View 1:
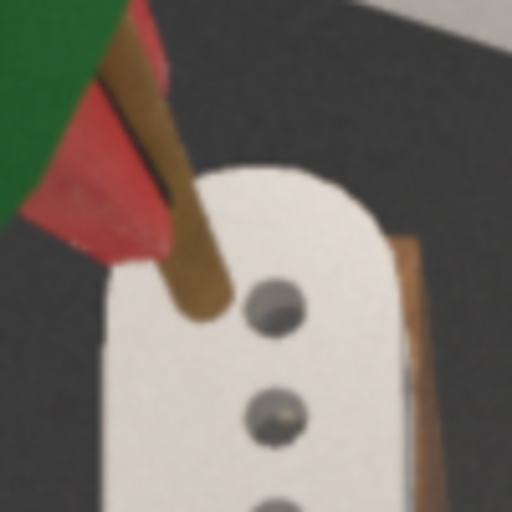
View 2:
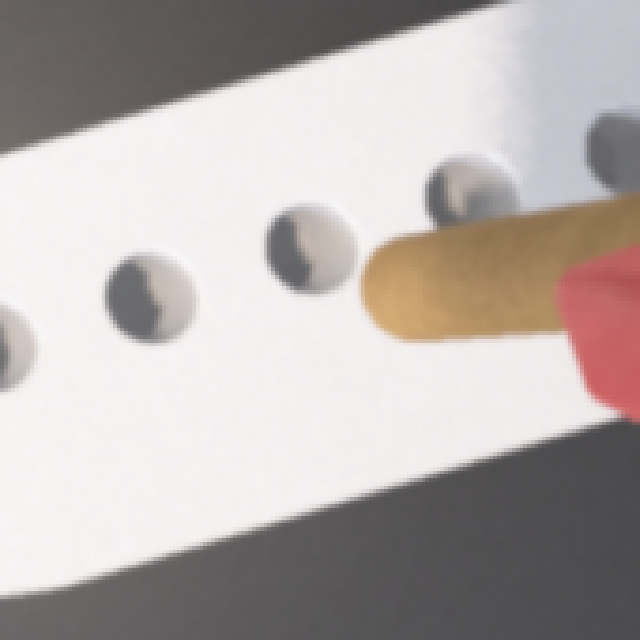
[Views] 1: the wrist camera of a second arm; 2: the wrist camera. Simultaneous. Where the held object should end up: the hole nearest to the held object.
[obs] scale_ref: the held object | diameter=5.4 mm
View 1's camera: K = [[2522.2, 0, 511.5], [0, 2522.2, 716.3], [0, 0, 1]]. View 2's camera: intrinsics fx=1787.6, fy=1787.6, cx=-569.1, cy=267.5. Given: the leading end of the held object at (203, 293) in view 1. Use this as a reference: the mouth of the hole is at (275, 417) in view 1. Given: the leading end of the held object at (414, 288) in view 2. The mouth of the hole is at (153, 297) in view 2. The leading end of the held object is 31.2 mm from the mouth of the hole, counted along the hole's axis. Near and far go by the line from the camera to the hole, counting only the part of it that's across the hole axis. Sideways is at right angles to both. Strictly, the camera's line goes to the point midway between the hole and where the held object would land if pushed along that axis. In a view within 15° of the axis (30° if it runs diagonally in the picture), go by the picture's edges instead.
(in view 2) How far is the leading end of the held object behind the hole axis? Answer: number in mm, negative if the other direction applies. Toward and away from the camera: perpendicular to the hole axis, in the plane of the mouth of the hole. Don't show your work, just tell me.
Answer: 0.9
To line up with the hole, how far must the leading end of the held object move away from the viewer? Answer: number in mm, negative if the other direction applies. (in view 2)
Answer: -0.9
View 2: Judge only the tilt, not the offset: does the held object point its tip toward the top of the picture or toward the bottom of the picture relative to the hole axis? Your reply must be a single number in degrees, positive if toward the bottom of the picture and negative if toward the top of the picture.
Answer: -1
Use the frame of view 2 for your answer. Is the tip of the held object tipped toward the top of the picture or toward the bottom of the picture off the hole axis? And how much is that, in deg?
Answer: 1 degree up
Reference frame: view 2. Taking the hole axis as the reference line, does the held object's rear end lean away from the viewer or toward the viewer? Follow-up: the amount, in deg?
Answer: 0 degrees
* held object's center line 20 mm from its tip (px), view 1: (159, 187)
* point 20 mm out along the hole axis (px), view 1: (247, 336)
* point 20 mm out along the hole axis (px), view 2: (286, 270)
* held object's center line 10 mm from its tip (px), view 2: (533, 273)
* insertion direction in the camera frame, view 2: [0.03, 0.09, 1.00]
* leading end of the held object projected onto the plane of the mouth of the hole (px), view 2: (173, 325)
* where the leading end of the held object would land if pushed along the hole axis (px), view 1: (253, 425)
